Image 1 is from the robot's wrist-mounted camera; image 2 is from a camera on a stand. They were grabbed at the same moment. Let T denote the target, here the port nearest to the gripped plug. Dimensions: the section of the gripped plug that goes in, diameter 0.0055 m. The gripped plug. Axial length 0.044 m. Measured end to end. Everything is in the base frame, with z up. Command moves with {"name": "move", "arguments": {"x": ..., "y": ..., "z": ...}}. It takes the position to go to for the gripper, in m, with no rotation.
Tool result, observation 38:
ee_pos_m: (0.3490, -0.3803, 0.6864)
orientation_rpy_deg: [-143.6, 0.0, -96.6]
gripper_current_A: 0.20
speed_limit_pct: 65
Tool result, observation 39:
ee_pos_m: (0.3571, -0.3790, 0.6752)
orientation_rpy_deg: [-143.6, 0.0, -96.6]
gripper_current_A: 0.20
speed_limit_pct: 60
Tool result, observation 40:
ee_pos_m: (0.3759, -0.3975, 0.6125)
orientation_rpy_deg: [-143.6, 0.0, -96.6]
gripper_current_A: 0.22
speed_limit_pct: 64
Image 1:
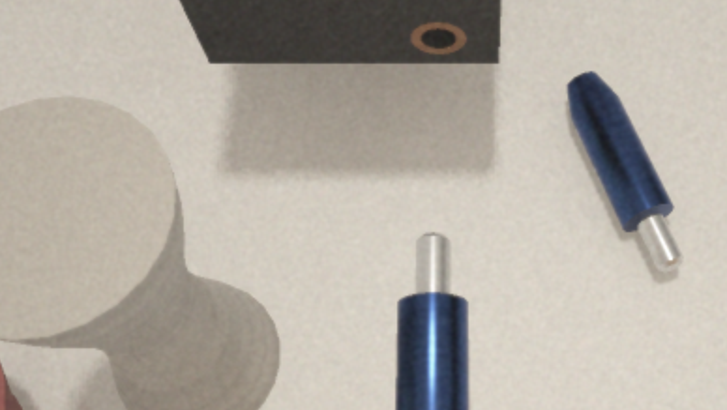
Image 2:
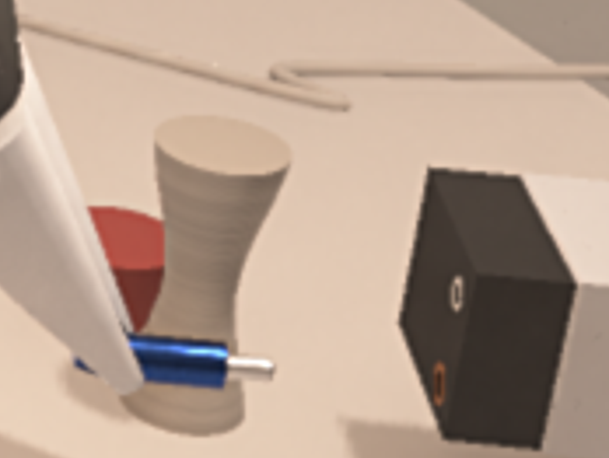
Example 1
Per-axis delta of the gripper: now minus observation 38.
(0.0269, -0.0172, -0.0739)
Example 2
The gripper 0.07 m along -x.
{"name": "move", "arguments": {"x": 0.3059, "y": -0.3975, "z": 0.6125}}
